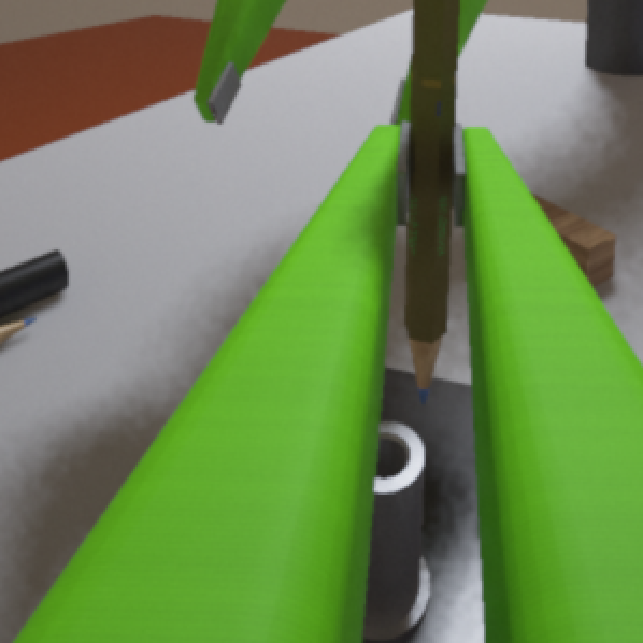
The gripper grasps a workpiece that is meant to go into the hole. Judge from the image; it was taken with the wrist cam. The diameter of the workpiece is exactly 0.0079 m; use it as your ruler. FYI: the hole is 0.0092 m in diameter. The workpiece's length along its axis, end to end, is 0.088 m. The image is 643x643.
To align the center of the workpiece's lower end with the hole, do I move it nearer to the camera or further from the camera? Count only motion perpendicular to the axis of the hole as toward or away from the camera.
further
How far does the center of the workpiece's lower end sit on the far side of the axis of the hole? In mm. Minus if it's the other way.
-10.6
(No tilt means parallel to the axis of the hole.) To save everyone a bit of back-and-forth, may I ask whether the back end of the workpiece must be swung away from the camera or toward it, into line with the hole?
Away
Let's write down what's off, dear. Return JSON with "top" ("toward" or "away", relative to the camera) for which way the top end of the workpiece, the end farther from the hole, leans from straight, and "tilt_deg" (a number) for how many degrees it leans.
{"top": "toward", "tilt_deg": 2}
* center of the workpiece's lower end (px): (423, 402)
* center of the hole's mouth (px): (385, 454)
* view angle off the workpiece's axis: 46°
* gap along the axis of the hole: 21.2 mm
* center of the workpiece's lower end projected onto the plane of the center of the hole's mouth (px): (420, 505)
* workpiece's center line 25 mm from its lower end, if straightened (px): (427, 274)
